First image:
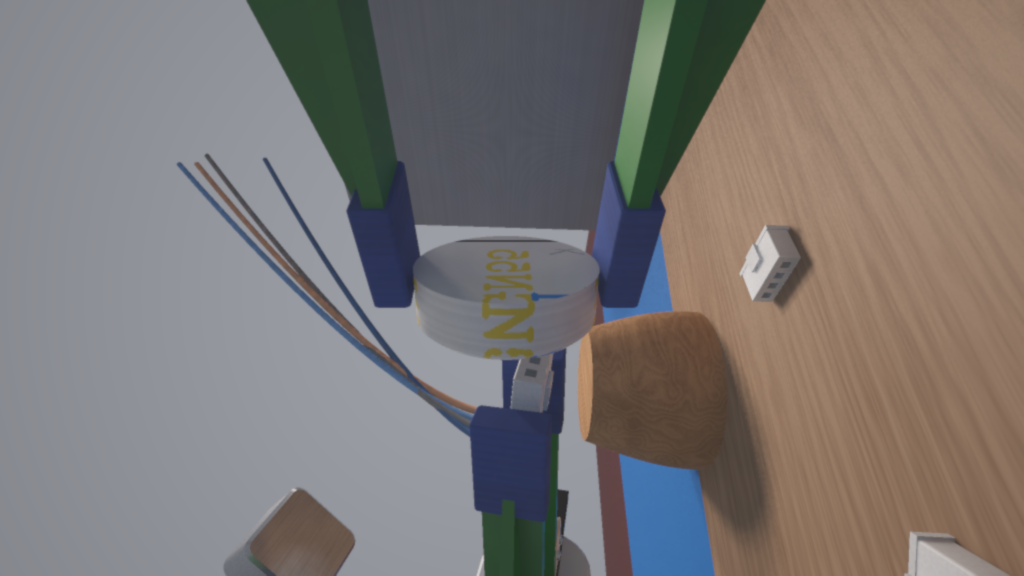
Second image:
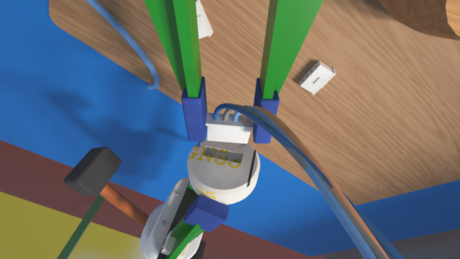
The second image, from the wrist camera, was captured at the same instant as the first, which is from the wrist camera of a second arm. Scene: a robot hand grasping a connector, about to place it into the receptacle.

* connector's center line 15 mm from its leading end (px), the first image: (531, 393)
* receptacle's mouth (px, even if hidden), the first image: (519, 318)

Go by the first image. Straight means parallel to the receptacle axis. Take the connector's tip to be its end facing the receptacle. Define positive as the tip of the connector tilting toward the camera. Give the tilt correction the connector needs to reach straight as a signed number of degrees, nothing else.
-4.8

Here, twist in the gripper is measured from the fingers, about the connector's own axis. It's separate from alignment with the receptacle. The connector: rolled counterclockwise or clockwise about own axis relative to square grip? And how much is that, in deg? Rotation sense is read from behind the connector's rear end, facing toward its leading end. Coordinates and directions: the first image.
clockwise, 0.3 deg
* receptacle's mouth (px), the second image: (222, 154)
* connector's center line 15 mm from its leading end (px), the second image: (229, 122)
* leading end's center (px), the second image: (227, 137)
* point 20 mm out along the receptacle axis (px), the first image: (518, 377)

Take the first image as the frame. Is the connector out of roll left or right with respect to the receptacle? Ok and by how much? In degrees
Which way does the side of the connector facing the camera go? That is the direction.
left, 12.7 deg

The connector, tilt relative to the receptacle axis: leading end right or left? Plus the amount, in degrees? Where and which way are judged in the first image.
right, 4.4 deg

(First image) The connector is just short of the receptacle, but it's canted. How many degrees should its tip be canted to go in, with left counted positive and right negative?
+4.4°

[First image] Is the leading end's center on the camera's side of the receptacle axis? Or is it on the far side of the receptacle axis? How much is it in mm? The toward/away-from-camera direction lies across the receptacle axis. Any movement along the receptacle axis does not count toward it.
far side, 1.7 mm

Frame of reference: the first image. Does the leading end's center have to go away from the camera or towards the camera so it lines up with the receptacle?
towards
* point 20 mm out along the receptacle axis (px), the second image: (223, 134)
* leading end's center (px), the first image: (536, 354)
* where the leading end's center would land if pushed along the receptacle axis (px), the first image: (537, 316)
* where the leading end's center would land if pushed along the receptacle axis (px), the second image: (226, 149)

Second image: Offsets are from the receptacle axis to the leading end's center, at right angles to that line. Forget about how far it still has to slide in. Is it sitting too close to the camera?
No

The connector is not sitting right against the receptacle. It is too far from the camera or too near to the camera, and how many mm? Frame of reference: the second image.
Too far from the camera, by 4.8 mm.
